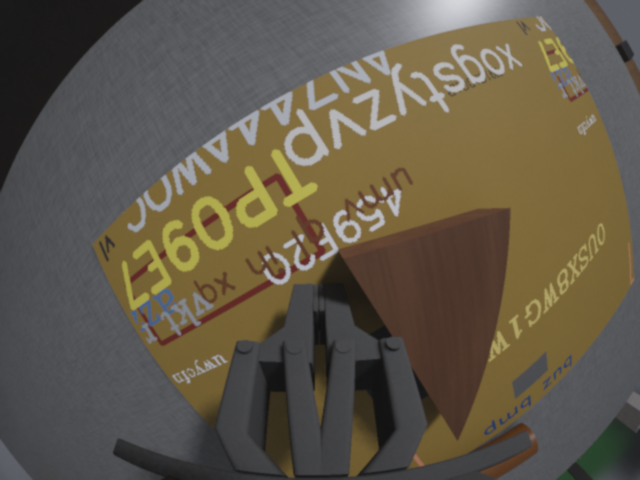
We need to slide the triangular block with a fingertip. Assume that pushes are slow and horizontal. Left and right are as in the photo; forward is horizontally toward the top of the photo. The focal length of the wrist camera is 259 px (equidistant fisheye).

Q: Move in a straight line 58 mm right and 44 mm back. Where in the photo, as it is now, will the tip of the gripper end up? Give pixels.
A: (433, 377)

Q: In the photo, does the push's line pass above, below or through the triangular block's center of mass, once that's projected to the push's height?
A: Below it

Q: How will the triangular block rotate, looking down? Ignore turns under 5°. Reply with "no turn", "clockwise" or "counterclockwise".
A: counterclockwise

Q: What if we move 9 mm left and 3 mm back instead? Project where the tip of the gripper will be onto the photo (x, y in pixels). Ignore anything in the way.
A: (297, 309)

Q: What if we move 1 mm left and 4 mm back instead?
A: (315, 312)
